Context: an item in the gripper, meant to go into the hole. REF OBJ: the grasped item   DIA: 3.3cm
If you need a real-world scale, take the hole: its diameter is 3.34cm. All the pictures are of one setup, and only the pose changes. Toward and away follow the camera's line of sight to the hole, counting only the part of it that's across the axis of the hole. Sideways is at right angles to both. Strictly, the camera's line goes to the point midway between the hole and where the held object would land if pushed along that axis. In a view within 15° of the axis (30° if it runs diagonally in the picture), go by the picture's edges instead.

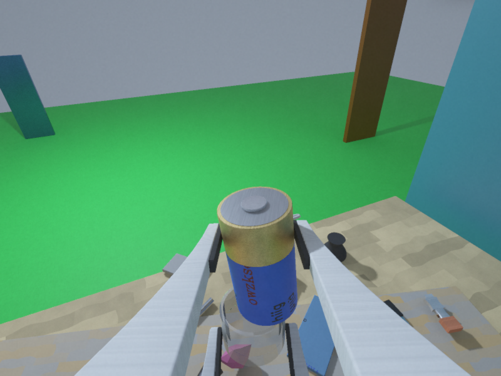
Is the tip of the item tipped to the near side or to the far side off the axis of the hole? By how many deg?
3° to the far side
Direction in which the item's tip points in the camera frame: [0.12, 0.86, 0.49]

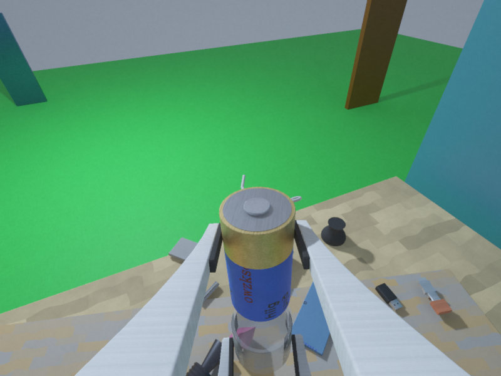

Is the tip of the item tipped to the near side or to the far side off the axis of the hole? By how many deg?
0°
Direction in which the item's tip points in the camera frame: [0.05, 0.83, 0.56]

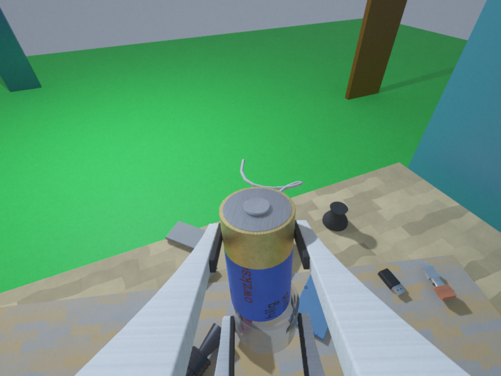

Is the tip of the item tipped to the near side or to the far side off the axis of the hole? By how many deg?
2° to the near side
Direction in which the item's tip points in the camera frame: [0.05, 0.83, 0.56]

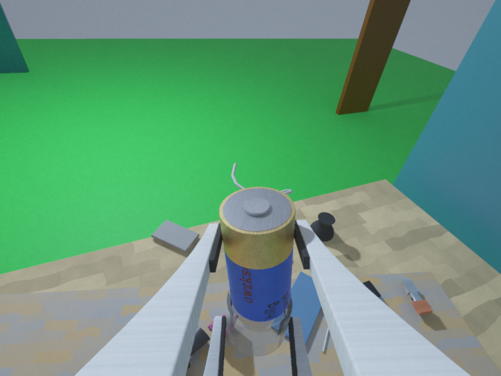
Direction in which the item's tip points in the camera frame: [0.05, 0.83, 0.56]

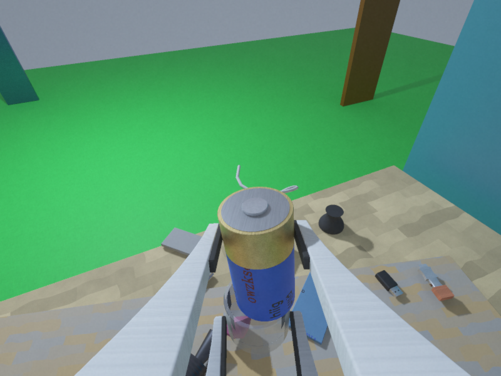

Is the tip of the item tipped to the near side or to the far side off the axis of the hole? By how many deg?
0°
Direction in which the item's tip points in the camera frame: [0.10, 0.82, 0.56]

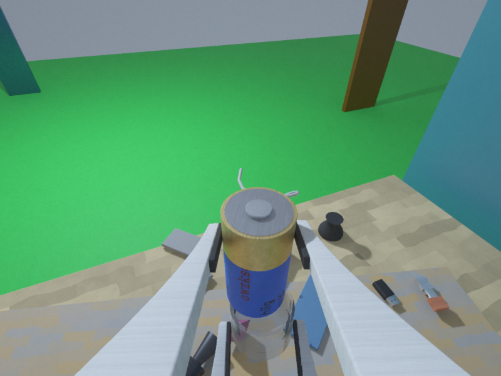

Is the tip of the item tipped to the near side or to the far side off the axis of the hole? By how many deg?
4° to the far side
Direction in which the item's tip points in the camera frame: [-0.01, 0.79, 0.61]

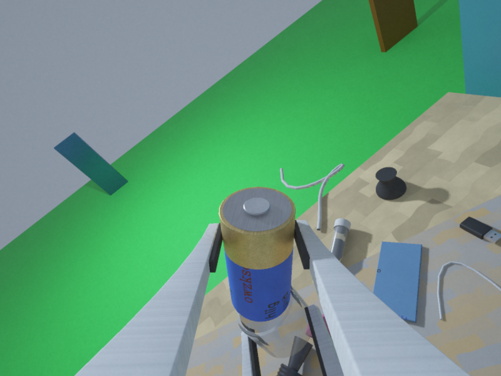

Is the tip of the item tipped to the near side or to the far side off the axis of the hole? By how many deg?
18° to the far side
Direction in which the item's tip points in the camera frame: [0.05, 0.83, 0.56]

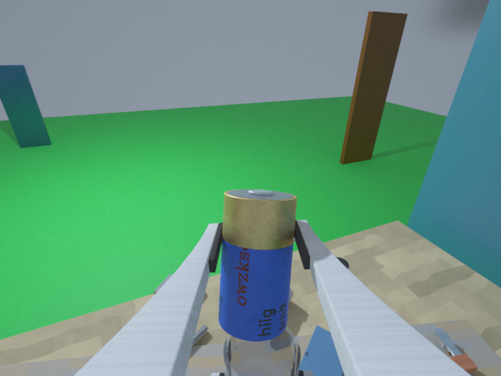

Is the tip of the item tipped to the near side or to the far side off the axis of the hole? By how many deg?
16° to the near side
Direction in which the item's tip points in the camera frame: [-0.06, 0.99, 0.12]
